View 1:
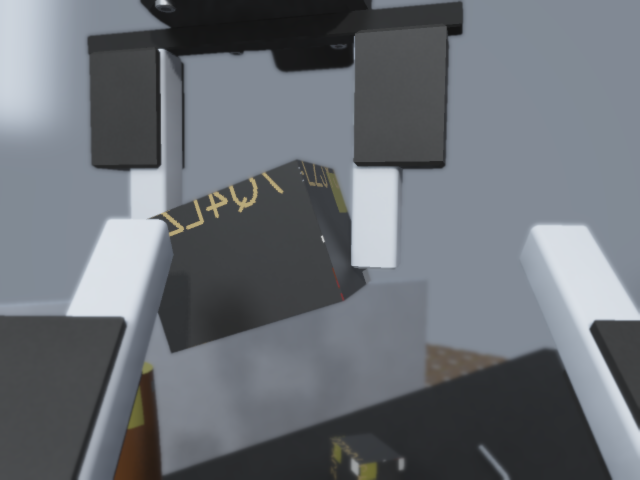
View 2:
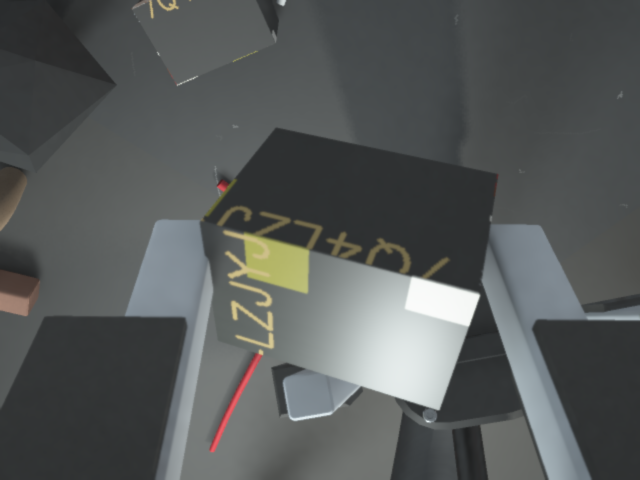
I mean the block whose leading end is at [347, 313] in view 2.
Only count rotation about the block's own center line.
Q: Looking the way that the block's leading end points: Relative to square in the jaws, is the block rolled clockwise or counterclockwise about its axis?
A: clockwise
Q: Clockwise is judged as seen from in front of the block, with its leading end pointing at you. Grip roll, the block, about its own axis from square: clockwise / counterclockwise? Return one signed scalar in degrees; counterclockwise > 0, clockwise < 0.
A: 20
